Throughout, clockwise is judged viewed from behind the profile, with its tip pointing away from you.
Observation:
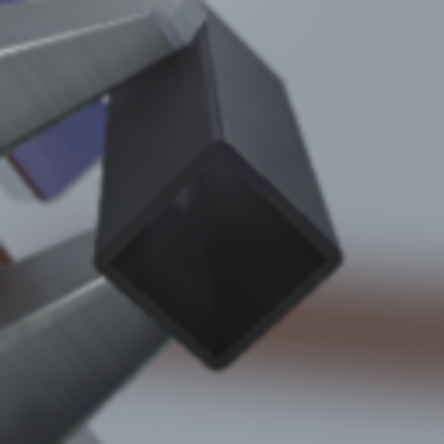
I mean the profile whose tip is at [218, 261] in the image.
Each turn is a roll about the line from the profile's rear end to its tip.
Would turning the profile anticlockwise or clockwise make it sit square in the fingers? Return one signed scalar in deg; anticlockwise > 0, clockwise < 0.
11
